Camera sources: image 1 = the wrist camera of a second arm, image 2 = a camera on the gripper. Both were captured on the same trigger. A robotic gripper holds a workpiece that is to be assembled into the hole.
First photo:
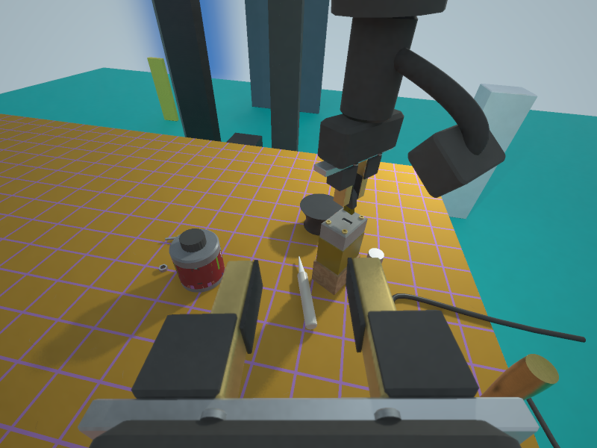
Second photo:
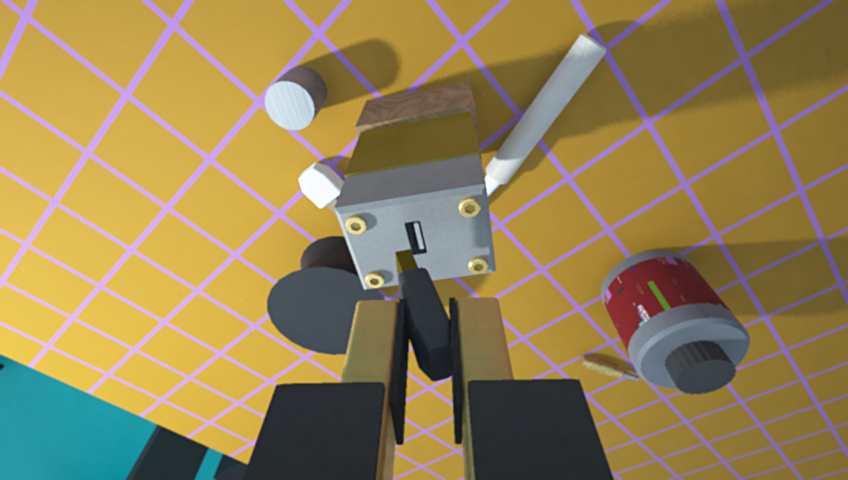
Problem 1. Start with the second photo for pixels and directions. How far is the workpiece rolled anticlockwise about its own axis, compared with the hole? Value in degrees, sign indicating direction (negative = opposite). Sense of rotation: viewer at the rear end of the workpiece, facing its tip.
-8
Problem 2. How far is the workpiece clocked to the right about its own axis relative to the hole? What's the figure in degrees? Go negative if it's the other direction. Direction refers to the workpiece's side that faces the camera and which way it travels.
8
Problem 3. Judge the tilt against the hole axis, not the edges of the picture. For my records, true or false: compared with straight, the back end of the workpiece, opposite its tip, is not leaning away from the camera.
True
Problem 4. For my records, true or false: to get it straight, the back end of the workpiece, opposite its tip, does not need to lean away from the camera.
False
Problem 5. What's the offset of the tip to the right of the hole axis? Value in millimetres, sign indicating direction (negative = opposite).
-2.8
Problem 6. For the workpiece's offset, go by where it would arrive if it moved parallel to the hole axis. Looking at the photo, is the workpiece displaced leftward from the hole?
Yes
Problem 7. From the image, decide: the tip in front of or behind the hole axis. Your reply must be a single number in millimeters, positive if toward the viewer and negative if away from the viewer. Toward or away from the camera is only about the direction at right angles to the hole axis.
-2.8
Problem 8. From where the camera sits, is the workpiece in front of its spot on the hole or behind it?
behind
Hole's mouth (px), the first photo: x=347, y=221
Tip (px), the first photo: x=348, y=211
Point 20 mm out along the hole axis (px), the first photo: x=350, y=206
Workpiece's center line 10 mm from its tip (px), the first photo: x=349, y=205
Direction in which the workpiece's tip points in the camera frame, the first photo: [0.14, 0.61, 0.78]
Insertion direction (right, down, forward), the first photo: [-0.05, 0.76, 0.65]
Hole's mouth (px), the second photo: x=416, y=238
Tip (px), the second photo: x=404, y=267
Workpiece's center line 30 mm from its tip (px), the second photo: x=432, y=342
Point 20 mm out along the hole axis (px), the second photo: x=413, y=281
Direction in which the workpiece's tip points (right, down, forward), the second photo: [-0.26, -0.52, 0.82]
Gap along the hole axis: 10.6 mm
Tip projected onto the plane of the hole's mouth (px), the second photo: x=406, y=245
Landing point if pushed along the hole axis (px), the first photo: x=347, y=218
